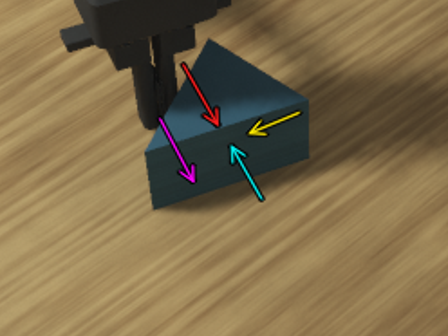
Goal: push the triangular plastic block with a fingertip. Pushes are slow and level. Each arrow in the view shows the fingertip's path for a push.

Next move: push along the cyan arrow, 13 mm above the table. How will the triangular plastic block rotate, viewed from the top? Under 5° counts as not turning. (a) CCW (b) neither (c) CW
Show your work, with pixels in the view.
The push goes from (261, 199) to (231, 146).
In the view, it goes mostly up.
The center of mass is at (223, 124). Projected to the push's height, it's at (224, 136).
The push's line passes through the center of mass.
Pushing up, through the center of mass, slides it with almost no turn.
Answer: b
